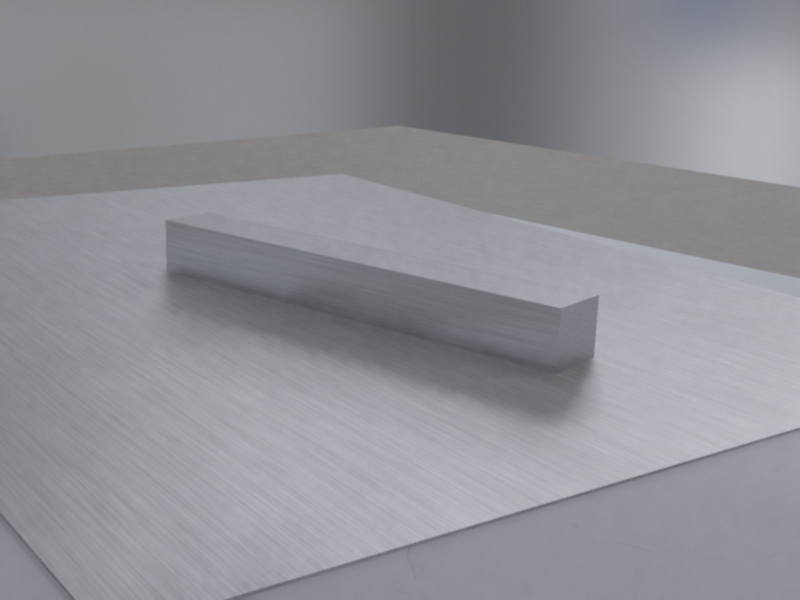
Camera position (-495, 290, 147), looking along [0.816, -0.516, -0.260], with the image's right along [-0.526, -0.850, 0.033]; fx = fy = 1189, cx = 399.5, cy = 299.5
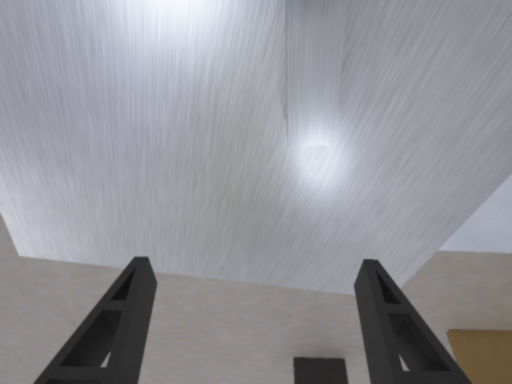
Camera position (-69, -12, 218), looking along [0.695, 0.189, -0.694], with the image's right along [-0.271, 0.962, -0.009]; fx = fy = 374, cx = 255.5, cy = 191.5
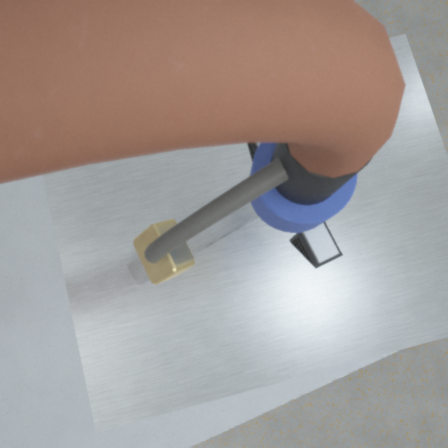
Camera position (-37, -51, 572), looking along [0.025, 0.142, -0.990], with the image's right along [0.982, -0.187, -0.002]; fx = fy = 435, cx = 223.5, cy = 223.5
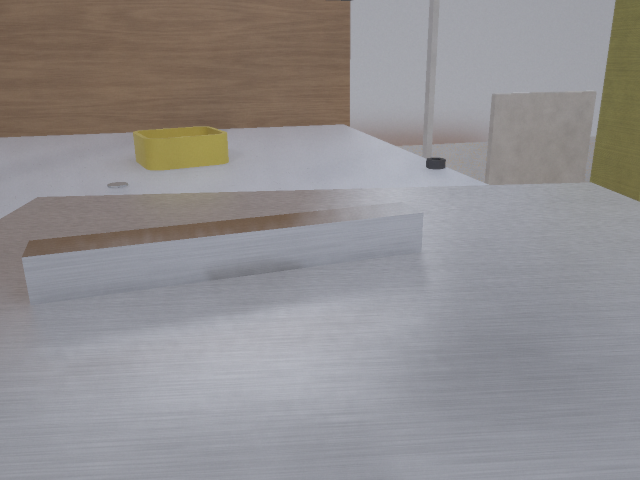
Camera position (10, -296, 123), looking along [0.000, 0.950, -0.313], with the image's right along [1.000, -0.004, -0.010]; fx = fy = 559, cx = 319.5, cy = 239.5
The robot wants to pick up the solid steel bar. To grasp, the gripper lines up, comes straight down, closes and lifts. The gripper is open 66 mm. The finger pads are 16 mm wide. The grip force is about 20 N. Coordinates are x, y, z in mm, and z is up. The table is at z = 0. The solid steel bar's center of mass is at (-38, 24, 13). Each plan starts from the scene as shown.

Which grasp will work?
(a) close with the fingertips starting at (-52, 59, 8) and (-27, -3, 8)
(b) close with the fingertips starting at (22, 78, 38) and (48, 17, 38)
(a)

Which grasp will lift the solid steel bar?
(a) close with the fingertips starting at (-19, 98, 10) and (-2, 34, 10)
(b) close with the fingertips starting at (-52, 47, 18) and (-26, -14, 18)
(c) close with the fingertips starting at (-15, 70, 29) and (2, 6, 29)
(b)

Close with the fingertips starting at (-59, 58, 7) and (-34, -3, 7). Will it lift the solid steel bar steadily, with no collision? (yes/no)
yes

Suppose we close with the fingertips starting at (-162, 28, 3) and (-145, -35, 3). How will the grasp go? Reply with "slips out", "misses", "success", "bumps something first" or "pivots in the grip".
pivots in the grip

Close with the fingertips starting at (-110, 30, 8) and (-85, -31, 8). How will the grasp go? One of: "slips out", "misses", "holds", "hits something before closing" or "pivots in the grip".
pivots in the grip

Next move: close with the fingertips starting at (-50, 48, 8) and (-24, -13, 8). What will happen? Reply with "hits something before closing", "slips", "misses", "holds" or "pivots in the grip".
holds

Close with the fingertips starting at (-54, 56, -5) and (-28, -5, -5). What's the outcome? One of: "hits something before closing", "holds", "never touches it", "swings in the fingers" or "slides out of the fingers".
hits something before closing

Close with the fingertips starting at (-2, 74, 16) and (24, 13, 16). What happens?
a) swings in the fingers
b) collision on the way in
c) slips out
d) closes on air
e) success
a
